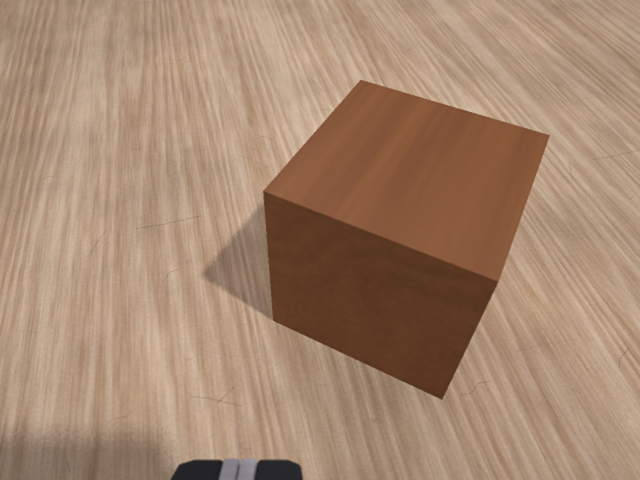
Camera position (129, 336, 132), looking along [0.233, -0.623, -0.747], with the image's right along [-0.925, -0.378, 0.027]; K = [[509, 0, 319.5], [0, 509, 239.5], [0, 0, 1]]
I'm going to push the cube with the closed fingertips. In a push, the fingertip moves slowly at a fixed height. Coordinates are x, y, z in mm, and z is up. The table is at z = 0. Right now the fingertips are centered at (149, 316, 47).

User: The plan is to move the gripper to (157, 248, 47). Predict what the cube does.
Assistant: It slides, and turns clockwise by about 15° (seen from above).

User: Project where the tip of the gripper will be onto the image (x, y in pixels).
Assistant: (339, 190)
